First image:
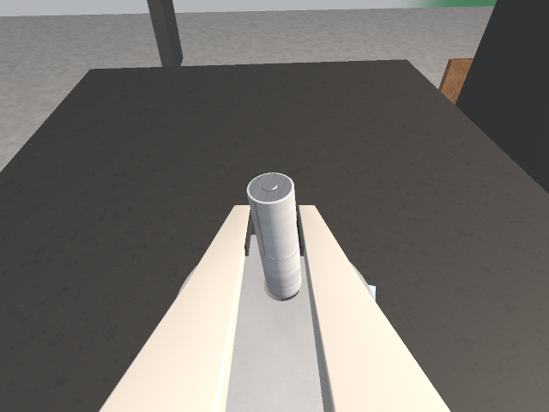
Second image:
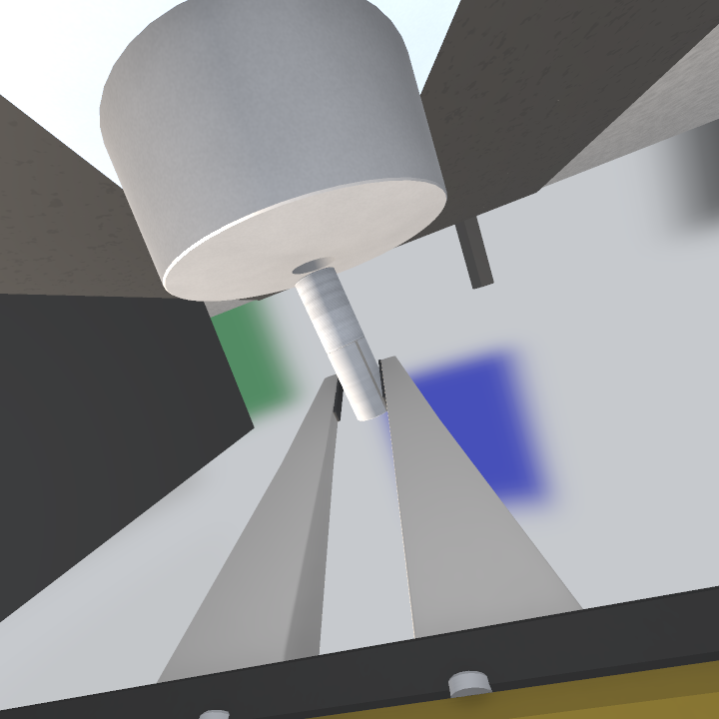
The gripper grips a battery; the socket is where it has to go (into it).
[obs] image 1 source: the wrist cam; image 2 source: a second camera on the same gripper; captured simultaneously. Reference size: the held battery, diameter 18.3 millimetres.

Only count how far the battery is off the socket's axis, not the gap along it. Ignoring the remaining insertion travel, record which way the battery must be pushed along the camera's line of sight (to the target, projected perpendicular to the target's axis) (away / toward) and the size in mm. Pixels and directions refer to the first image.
Away, 1.6 mm
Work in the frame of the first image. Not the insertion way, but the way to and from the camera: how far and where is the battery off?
1.6 mm too close to the camera
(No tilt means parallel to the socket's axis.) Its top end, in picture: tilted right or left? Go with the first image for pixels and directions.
left
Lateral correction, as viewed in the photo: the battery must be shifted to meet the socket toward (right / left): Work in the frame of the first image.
Left
